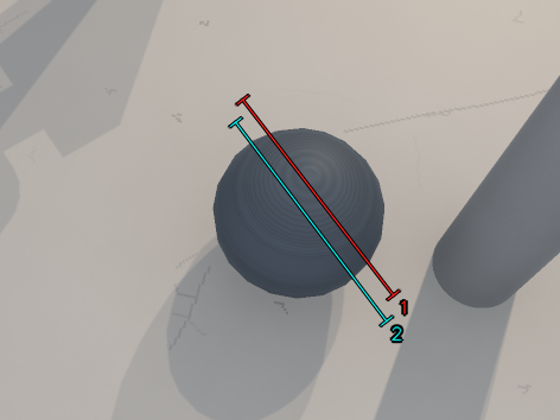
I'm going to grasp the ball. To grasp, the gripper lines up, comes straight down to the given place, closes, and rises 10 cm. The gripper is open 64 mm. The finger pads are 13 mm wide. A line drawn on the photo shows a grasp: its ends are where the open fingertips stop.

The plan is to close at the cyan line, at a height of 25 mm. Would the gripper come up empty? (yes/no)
no
